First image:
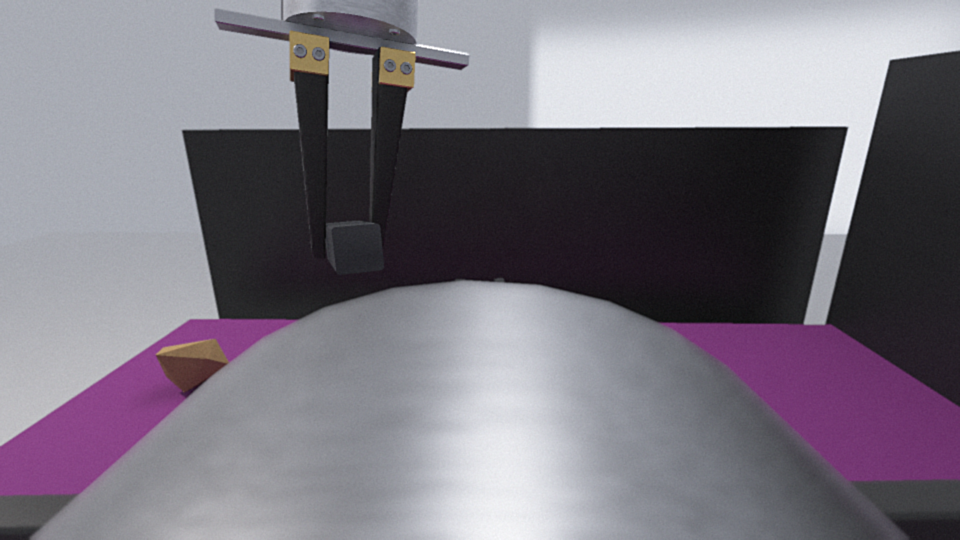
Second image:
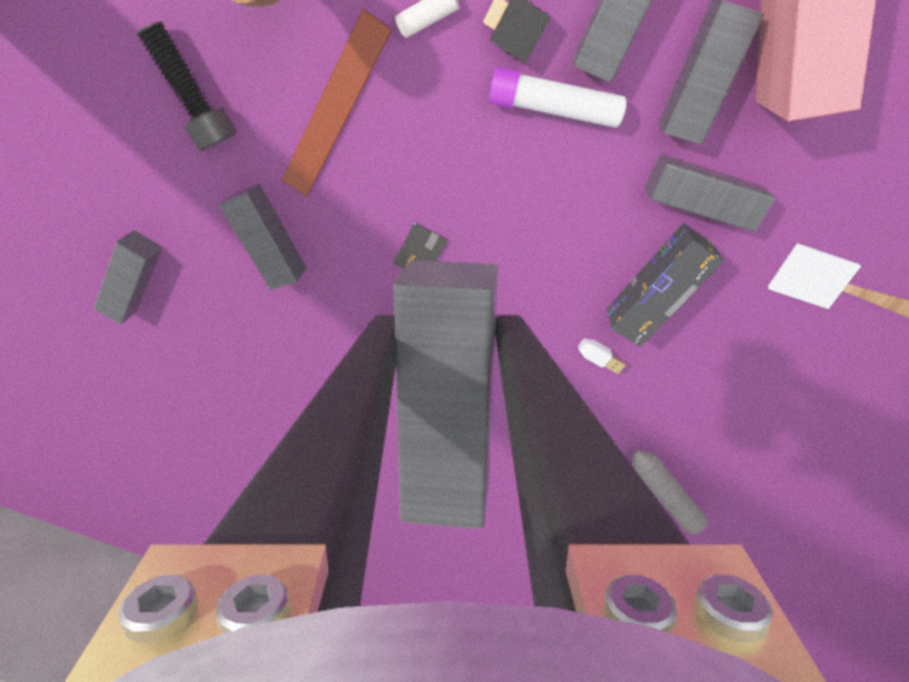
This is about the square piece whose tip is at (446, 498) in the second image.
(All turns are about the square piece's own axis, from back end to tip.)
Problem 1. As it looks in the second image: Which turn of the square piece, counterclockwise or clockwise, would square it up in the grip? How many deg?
7° counterclockwise
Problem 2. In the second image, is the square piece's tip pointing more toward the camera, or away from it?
Away
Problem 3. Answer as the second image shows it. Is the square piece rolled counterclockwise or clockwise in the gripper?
Clockwise
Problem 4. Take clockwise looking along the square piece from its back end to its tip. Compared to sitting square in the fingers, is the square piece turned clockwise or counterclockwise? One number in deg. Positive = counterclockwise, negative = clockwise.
-7
